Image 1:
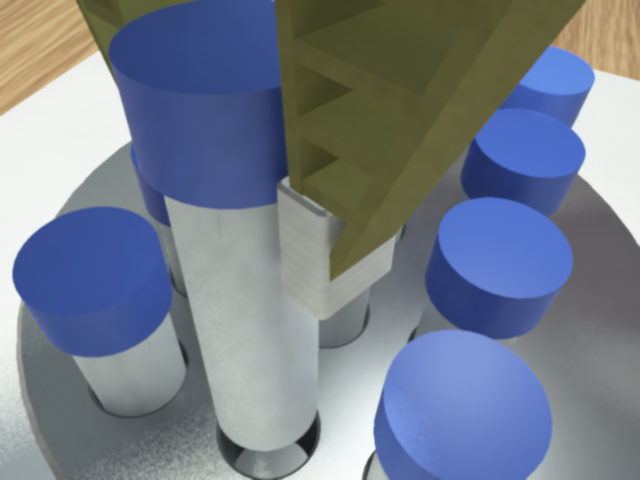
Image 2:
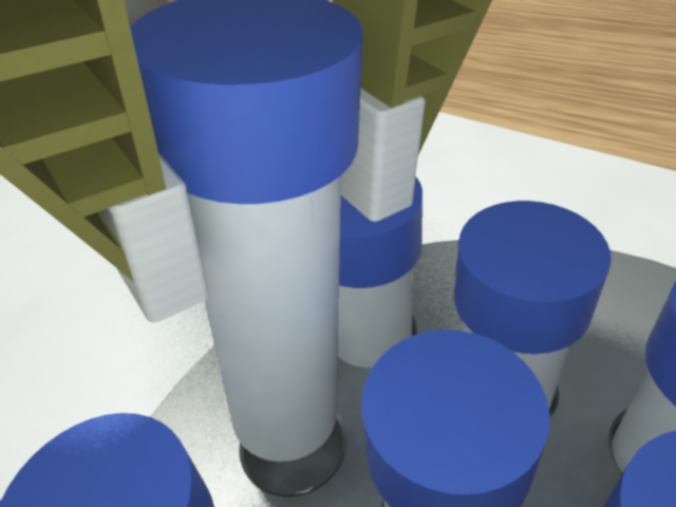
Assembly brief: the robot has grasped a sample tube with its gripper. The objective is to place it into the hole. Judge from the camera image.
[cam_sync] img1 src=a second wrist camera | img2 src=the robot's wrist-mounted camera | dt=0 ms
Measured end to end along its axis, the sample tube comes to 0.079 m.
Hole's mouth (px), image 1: (268, 426)
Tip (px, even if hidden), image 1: (267, 404)
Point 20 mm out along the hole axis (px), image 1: (266, 387)
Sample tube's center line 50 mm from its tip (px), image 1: (248, 231)
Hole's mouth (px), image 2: (293, 442)
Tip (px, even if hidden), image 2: (284, 414)
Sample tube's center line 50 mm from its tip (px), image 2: (266, 231)
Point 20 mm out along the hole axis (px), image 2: (278, 393)
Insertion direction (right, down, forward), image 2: [0.09, 0.71, 0.69]
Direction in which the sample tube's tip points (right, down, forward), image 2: [-0.01, 0.73, 0.69]
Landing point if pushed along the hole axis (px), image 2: (293, 442)
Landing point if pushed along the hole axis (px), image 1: (268, 426)

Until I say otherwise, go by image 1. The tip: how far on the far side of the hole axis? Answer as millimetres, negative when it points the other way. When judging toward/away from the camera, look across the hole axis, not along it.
0

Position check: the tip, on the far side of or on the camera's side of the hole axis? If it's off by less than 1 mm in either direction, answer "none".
none

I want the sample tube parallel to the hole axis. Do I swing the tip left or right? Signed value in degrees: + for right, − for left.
-1

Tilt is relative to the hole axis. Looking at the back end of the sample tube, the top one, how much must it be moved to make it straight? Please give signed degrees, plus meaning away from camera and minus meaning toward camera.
-6°

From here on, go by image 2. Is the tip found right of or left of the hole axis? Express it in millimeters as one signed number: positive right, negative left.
0
